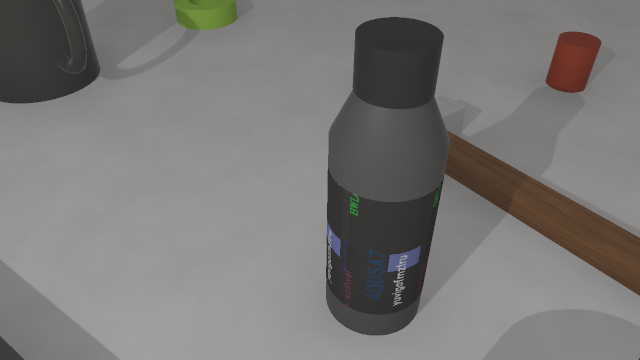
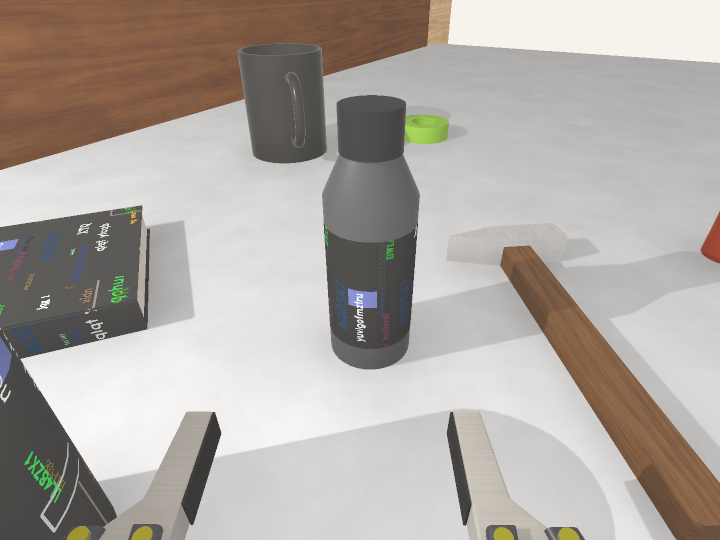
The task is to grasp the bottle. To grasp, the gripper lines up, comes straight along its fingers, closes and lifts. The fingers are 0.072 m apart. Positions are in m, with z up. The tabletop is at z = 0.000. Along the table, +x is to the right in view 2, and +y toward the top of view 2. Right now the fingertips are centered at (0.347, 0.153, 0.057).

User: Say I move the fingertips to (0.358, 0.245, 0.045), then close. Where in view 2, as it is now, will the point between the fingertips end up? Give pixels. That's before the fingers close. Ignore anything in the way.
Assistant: (366, 280)

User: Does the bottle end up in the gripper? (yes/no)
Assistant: yes

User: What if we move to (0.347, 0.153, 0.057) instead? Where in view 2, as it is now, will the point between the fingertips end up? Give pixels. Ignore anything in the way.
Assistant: (333, 421)

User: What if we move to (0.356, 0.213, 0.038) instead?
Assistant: (360, 334)
